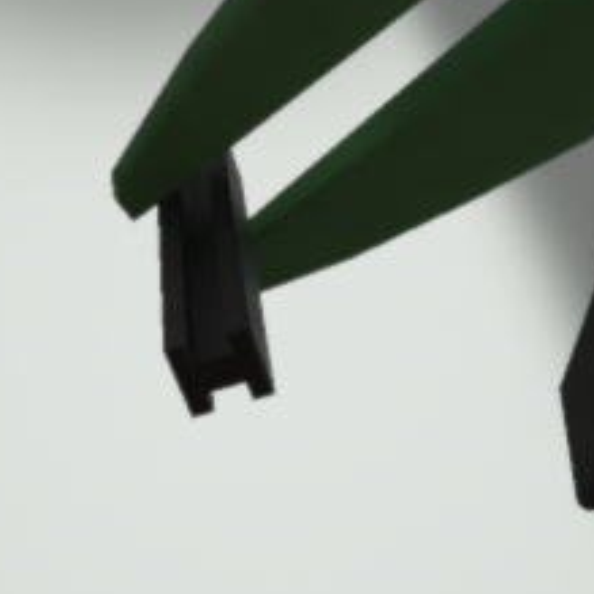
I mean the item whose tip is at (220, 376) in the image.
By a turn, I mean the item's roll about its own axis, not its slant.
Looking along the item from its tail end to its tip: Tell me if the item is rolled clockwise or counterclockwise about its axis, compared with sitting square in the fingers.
Counterclockwise
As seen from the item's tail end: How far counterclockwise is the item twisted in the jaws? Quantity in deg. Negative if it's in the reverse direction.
17
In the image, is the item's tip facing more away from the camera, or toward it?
Toward
